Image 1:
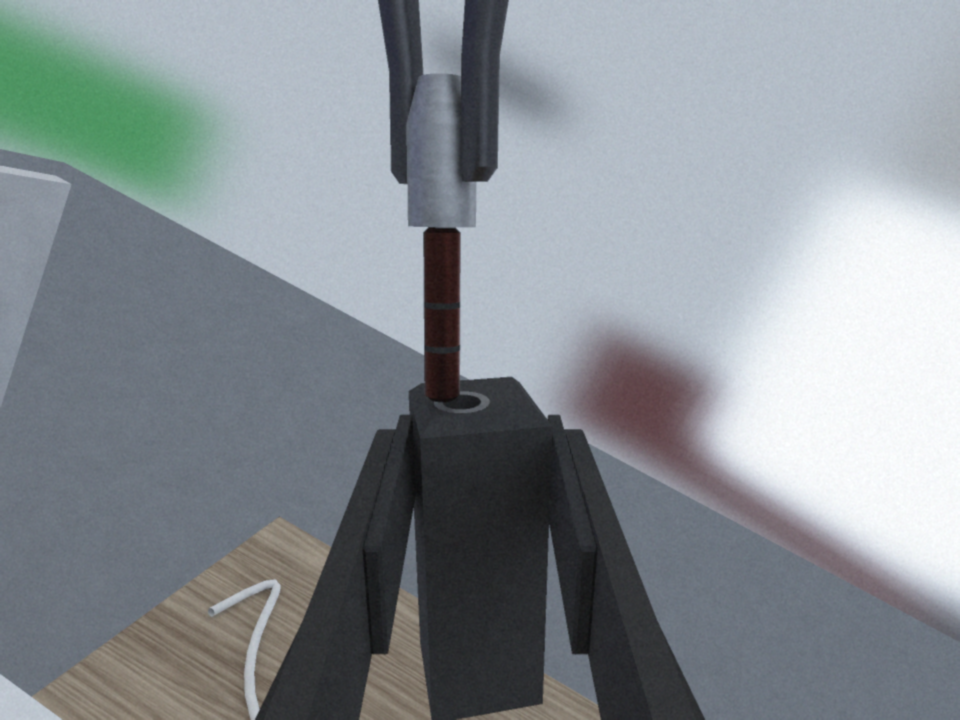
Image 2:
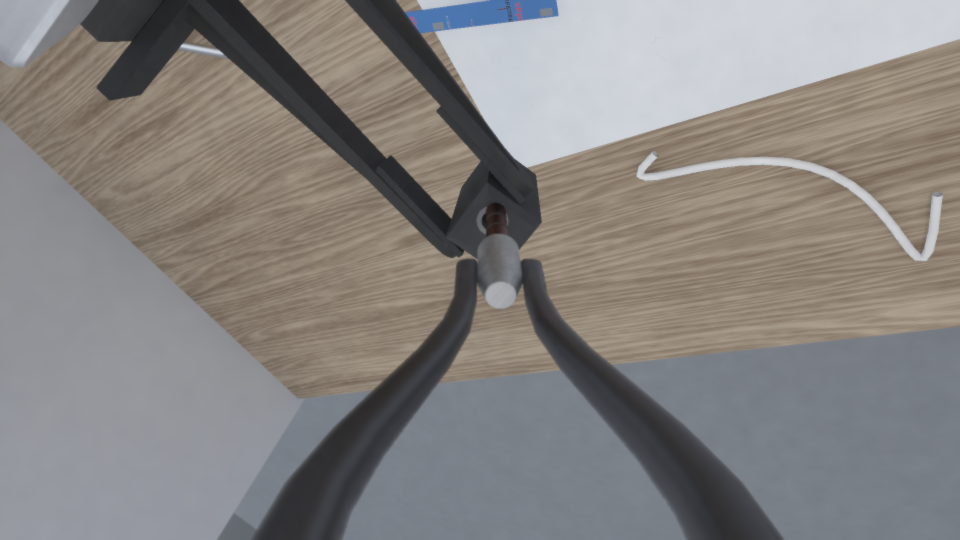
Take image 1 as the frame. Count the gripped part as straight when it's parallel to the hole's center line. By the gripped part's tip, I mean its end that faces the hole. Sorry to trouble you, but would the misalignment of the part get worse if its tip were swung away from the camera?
No

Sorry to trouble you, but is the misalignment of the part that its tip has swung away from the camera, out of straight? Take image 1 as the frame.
No

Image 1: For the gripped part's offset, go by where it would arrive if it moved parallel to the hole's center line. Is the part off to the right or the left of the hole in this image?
The left

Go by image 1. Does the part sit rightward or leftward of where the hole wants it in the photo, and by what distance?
Leftward, 3.5 mm

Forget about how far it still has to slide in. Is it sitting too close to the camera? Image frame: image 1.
Yes
